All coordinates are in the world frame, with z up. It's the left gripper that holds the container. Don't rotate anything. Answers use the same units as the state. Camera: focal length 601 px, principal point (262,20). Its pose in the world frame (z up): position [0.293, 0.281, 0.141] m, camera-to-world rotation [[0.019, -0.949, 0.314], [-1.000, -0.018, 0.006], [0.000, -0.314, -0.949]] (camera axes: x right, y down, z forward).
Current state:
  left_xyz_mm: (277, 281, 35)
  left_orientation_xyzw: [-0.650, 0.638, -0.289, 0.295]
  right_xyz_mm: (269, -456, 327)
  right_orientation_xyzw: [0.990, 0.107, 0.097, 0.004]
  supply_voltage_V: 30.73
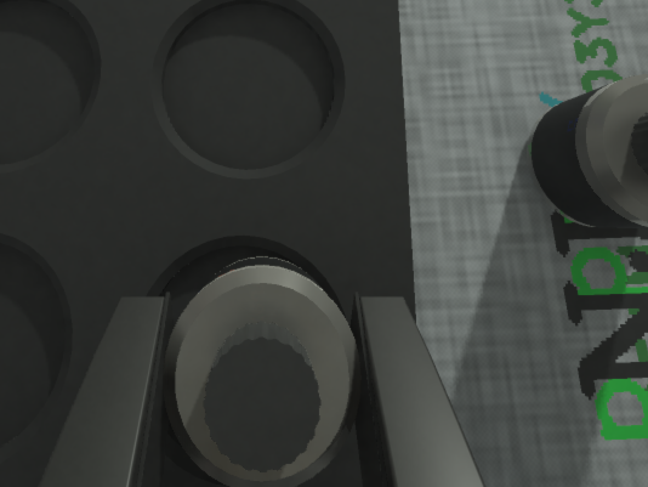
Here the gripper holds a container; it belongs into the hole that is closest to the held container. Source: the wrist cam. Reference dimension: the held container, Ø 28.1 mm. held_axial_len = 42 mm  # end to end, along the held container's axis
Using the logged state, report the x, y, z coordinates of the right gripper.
(269, -456, 327)

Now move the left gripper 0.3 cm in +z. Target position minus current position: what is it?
(0, 0, 3)

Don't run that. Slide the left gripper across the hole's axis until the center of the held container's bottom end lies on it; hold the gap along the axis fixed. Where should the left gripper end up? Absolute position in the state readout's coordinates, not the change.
(274, 285, 35)

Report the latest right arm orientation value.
[0.990, 0.107, 0.097, 0.004]
